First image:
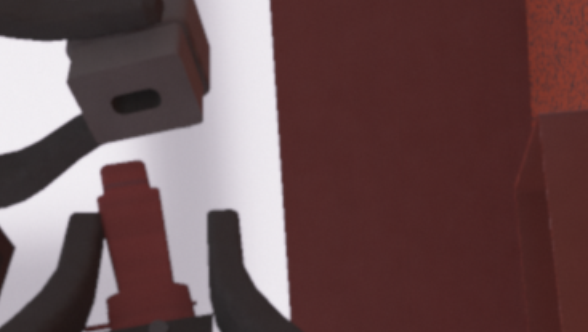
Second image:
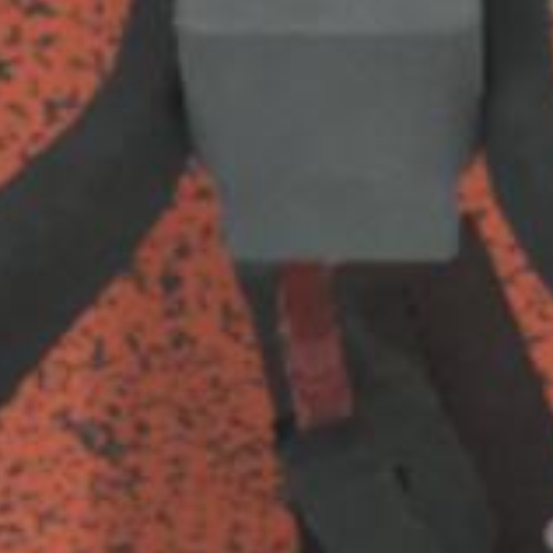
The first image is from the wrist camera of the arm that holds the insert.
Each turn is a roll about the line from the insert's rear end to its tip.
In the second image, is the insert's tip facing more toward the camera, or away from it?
Toward
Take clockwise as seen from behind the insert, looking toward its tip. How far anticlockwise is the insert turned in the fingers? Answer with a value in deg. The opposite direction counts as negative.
0
